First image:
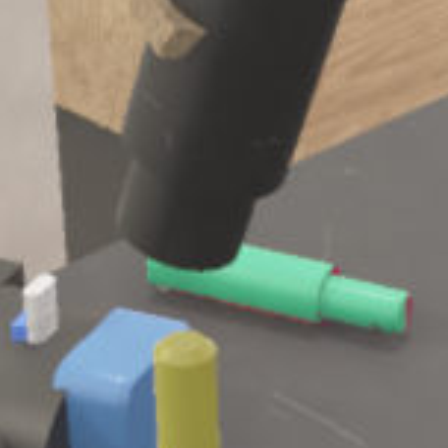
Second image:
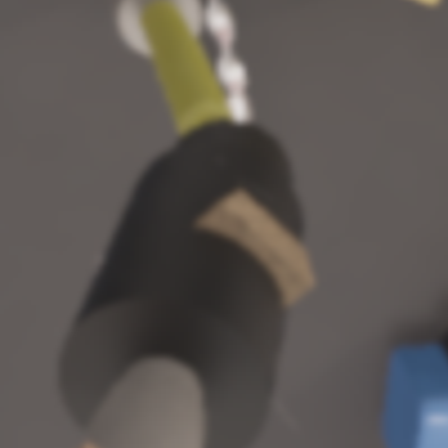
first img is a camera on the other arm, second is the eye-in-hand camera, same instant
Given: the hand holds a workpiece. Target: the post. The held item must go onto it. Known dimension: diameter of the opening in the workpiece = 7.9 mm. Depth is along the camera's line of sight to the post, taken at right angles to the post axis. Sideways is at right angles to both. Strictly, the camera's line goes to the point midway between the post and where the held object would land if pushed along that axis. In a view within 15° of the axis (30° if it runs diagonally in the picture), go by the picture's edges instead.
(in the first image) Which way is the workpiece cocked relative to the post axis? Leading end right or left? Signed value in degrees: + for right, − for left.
-17

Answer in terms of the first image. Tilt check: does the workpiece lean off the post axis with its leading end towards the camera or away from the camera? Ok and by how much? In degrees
5° away

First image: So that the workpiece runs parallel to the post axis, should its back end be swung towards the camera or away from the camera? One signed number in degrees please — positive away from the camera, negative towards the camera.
5
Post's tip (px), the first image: [184, 340]
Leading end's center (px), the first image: [177, 235]
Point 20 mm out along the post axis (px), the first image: [177, 184]
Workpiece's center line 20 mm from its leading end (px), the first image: [225, 82]
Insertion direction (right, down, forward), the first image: [0.01, 0.81, 0.58]
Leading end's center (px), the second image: [230, 173]
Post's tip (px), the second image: [210, 131]
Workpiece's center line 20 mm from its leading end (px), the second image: [203, 261]
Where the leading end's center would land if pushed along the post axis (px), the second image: [212, 130]
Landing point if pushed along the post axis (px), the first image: [182, 340]
